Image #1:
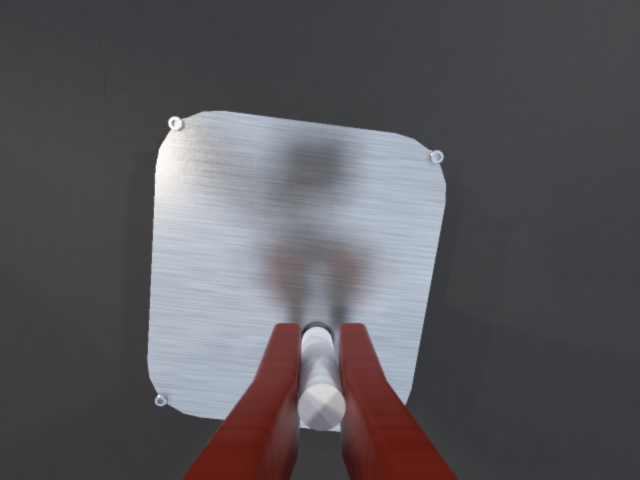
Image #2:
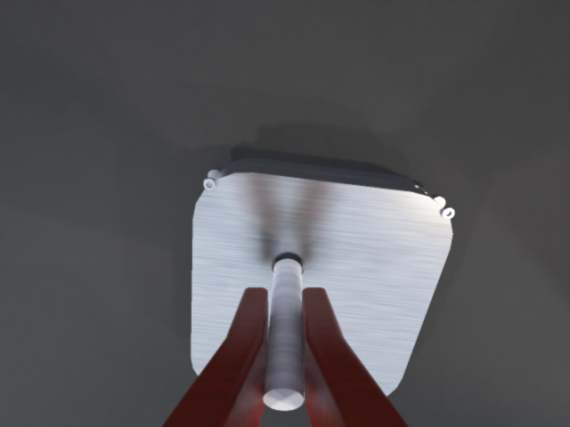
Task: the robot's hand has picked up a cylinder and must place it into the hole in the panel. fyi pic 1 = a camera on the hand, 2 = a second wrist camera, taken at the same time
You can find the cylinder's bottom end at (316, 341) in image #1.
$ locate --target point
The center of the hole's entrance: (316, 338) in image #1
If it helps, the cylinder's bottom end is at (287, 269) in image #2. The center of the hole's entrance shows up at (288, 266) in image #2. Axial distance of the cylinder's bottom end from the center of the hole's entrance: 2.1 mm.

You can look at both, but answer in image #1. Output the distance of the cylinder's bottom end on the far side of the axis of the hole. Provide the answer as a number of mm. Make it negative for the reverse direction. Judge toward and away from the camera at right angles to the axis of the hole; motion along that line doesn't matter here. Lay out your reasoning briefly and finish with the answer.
Image #1: leading end at (316, 341), hole at (316, 338)
Image #2: leading end at (287, 269), hole at (288, 266)
Let g be the gap along the axis, d the offset away from image #1's camera, and s the offset to the right in image #1
s ≈ 0.2 mm
In image #1 it looks 1.0 mm out along the axis: 0.43 g + 0.91 d = 1.0
In image #2 it looks 1.1 mm out along the axis: 0.54 g - 0.84 d + 0.01 s = 1.1
Solving: g = 2.2 mm, d = 0.1 mm
Answer: +0.1

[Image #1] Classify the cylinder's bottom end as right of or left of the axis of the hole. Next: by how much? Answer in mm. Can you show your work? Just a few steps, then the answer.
Leading end at (316, 341), hole at (316, 338)
Gap along the axis ≈ 2.1 mm
Pushed straight in, it lands at (316, 339)
Its miss has a component of 0.6 px right
Scale that way ≈ 2.97 px/mm
Offset = 0.6 / 2.97 = 0.2 mm
Answer: Right, 0.2 mm

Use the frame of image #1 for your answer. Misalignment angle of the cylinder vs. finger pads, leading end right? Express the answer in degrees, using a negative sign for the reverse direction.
-2

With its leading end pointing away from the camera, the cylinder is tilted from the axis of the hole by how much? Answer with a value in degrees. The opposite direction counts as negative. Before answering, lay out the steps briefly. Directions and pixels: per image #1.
If it were straight, the cylinder would be seen about 26° from end-on
It's seen about 17° from end-on
Its back end leans 26 - 17 = 9° closer to the camera, so its leading end points farther from the camera
Answer: +9

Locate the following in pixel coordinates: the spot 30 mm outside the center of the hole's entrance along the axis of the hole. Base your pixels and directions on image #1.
(316, 389)

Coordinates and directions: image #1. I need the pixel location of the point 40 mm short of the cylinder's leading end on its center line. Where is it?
(320, 393)

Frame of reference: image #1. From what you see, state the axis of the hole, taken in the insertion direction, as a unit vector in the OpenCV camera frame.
[-0.01, -0.18, 0.98]

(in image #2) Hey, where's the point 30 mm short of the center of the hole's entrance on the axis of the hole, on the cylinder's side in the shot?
(287, 324)

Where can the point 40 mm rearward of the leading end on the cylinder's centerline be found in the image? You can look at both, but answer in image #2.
(284, 374)

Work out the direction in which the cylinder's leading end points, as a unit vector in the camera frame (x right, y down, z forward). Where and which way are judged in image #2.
[0.03, -0.54, 0.84]

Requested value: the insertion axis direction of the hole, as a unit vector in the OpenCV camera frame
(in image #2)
[0.01, -0.40, 0.91]

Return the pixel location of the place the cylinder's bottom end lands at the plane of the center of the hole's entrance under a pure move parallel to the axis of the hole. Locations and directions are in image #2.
(287, 266)

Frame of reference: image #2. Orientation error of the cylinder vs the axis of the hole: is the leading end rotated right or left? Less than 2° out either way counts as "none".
none

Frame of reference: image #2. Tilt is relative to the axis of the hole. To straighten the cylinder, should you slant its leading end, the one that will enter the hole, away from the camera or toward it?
away
